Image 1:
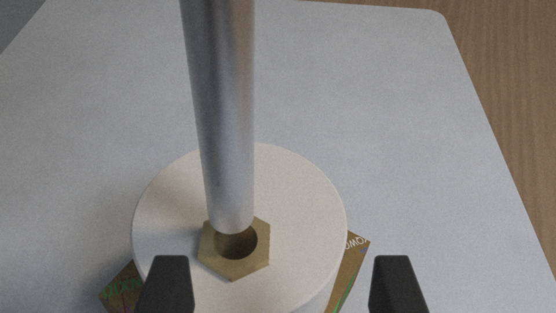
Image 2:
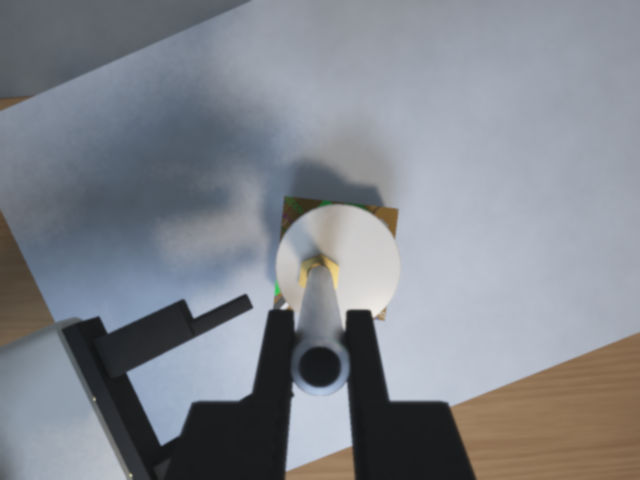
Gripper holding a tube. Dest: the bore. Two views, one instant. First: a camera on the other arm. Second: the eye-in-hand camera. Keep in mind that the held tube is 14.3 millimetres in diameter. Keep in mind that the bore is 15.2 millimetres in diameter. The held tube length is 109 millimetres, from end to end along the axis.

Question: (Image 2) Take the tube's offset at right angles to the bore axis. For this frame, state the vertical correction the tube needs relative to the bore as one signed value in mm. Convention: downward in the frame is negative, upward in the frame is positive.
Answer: -1 mm
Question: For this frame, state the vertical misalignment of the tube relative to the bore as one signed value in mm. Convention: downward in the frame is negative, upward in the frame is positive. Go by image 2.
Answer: +1 mm
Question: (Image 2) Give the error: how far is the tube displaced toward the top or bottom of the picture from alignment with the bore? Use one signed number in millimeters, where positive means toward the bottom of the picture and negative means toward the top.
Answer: -1 mm
